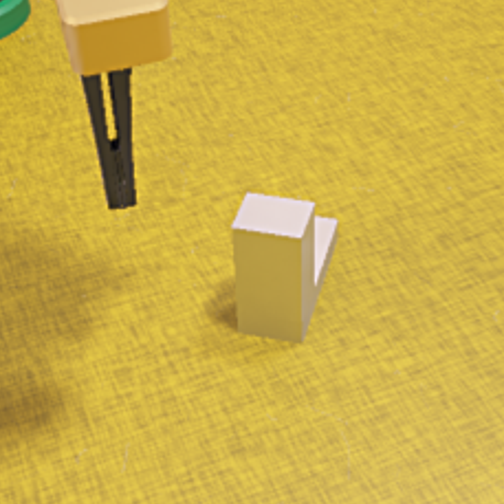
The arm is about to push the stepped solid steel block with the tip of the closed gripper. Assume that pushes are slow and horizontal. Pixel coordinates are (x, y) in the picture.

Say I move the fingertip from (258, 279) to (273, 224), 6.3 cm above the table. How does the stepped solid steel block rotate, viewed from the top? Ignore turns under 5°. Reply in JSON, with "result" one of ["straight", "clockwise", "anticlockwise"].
{"result": "straight"}
